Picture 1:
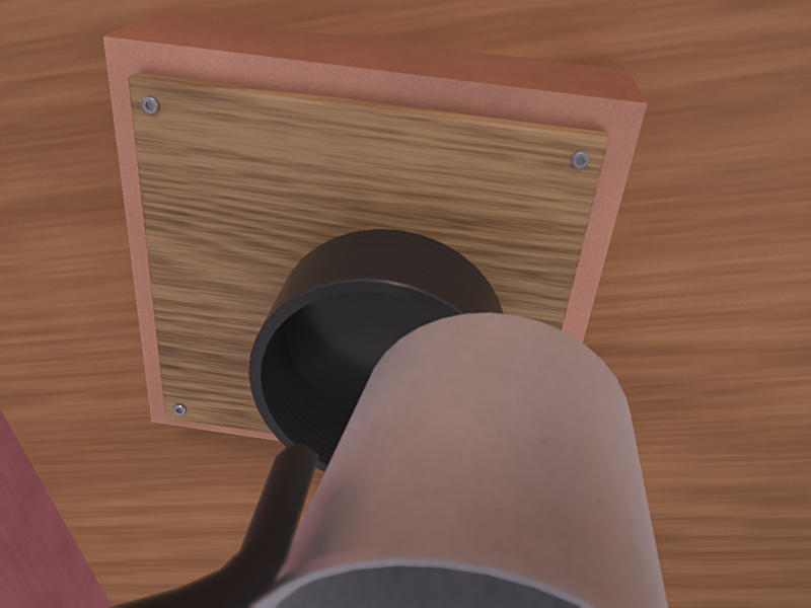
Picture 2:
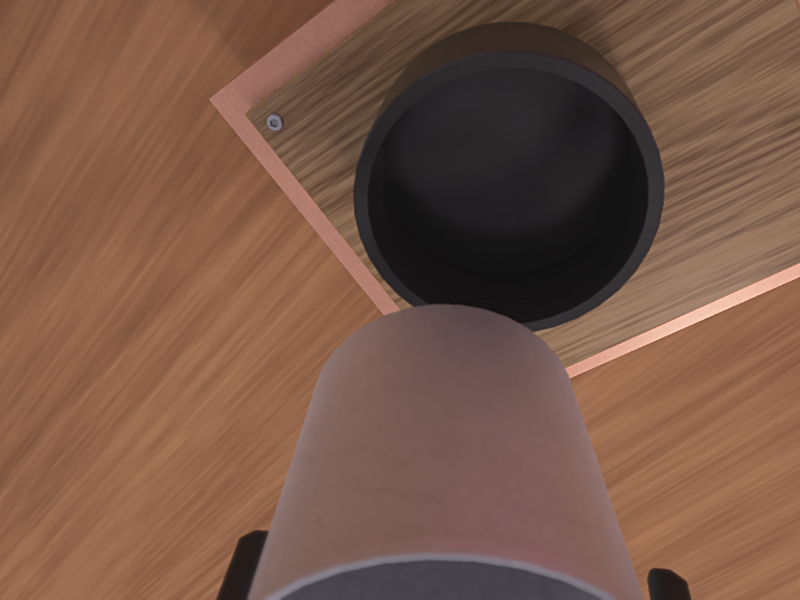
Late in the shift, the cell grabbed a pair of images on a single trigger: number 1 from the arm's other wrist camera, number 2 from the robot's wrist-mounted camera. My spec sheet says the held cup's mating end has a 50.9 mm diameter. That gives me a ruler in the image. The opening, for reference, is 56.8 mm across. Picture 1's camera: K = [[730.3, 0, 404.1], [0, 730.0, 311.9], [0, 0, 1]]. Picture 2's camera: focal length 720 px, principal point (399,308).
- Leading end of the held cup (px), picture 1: (492,427)
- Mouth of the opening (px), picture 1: (375,393)
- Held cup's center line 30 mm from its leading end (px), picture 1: (476,549)
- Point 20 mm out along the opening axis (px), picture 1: (361,449)
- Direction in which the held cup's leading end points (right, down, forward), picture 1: [0.19, -0.50, 0.84]
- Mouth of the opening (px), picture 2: (504,209)
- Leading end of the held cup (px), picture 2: (442,416)
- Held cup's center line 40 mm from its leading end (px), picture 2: (443,590)
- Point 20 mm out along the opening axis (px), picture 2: (504,255)
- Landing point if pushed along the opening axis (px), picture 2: (451,331)
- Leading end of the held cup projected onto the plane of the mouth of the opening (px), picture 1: (494,341)
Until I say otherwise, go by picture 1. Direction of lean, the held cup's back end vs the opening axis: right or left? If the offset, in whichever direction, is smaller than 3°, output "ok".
Left
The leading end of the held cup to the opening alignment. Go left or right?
Left
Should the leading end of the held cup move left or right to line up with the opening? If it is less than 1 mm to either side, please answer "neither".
Left
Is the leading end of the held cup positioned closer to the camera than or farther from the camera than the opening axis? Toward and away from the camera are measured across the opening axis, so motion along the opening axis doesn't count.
Closer
